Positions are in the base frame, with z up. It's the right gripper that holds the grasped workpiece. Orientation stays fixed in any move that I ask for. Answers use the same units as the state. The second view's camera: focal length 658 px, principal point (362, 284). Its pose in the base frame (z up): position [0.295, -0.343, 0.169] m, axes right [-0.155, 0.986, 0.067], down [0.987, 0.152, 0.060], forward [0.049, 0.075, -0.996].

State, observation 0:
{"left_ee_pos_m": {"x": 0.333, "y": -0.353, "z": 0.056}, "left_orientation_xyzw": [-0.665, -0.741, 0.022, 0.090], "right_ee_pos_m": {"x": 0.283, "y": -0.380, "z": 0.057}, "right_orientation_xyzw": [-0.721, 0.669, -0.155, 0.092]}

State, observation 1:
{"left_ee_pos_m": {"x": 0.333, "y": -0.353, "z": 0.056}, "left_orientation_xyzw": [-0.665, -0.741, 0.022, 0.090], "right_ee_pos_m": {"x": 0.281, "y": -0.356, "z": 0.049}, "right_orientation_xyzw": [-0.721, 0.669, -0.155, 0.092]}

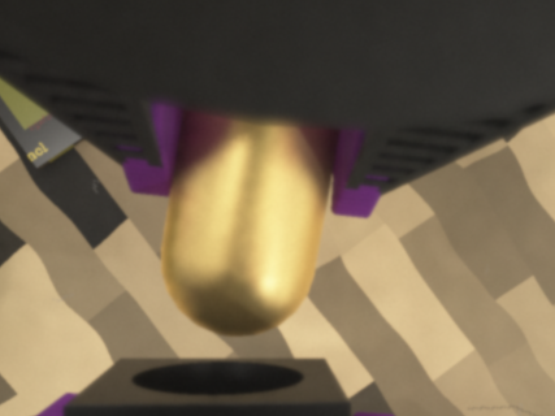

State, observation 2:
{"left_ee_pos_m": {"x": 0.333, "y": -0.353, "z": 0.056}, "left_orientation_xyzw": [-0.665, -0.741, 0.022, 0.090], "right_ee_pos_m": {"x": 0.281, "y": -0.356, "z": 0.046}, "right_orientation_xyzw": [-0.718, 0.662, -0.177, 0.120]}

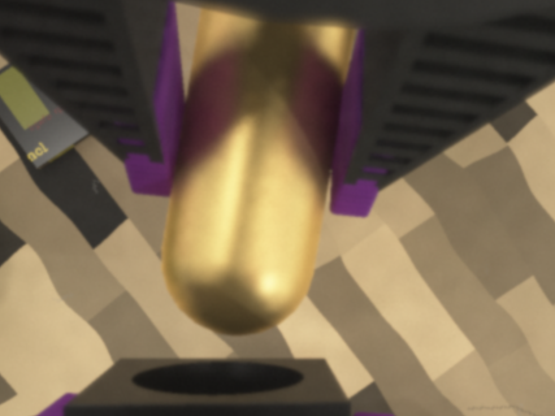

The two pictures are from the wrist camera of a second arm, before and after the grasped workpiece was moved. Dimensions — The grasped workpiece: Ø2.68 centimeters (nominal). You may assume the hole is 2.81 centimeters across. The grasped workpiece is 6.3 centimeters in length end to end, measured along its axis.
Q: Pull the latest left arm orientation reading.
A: [-0.665, -0.741, 0.022, 0.090]
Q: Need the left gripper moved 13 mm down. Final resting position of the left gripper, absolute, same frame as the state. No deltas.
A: {"x": 0.333, "y": -0.353, "z": 0.043}
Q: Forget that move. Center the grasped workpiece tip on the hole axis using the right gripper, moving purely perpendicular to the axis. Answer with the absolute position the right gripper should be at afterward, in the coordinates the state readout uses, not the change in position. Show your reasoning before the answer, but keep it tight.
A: Now at {"x": 0.281, "y": -0.356, "z": 0.046}
Move by {"x": 0.000, "y": 0.000, "z": 0.008}
x: 0.281 + 0.000 = 0.281
y: -0.356 + 0.000 = -0.356
z: 0.046 + 0.008 = 0.054
Final answer: {"x": 0.281, "y": -0.356, "z": 0.054}
